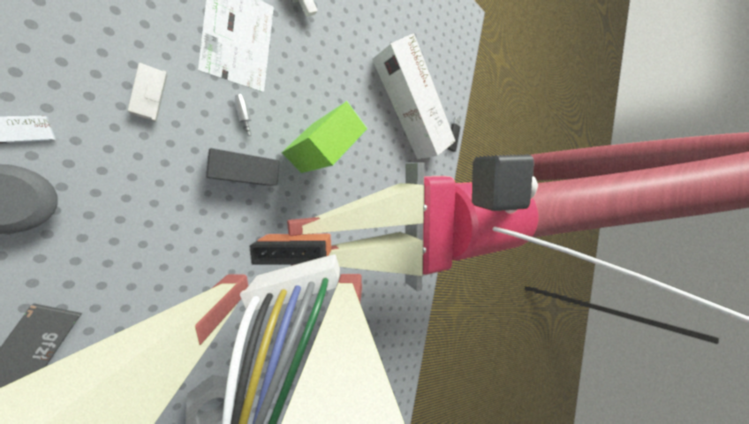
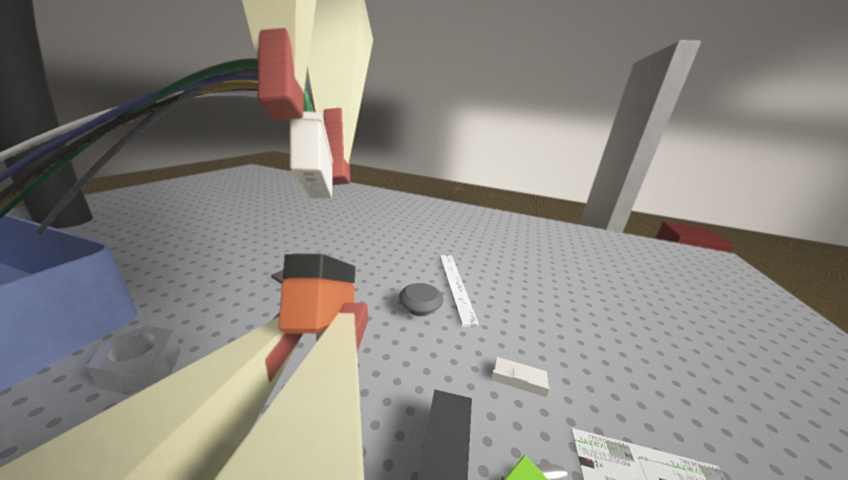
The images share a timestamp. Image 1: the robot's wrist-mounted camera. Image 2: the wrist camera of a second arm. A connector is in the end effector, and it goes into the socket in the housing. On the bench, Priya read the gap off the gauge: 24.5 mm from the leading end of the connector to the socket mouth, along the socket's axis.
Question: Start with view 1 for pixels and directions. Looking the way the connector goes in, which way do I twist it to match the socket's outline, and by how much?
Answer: Clockwise, 13.4°
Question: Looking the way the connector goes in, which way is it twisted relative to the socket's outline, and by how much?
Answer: Counterclockwise, 13.4°
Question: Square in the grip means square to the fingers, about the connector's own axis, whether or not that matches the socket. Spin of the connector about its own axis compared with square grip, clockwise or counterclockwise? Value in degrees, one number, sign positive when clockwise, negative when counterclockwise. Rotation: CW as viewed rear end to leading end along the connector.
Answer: -13.3
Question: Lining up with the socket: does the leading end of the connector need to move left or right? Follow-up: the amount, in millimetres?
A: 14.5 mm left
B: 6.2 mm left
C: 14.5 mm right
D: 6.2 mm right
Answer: A
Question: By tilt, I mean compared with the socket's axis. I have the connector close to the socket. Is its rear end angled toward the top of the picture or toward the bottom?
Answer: Bottom
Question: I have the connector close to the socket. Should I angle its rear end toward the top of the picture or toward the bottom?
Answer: Top
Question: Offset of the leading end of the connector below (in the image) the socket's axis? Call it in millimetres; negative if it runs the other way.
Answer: 0.3
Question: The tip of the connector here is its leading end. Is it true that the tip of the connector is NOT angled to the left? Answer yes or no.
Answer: no
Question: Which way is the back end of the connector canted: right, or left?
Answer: It's canted right.
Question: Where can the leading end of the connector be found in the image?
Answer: (298, 272)
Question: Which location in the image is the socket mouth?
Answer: (286, 254)
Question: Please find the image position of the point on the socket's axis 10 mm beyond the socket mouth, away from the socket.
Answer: (280, 261)
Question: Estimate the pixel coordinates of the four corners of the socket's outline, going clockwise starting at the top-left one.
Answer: (252, 247), (320, 246), (321, 261), (253, 262)
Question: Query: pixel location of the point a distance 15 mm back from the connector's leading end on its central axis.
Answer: (291, 288)
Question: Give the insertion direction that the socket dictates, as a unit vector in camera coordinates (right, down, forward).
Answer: [0.02, -0.18, 0.98]
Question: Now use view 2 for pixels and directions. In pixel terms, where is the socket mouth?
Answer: (326, 261)
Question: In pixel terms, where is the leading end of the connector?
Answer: (315, 186)
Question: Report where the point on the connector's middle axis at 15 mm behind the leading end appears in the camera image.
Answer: (314, 144)
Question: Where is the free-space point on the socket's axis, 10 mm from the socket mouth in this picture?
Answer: (328, 235)
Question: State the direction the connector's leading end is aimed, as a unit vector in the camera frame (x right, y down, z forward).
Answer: [0.03, 1.00, -0.07]
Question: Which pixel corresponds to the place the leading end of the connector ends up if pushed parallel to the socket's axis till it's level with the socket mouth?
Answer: (310, 256)
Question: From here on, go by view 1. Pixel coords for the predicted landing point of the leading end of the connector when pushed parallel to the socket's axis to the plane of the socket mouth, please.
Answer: (311, 255)
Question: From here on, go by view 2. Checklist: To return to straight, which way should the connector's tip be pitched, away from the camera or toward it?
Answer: The tip should be pitched 5.2° toward the camera.
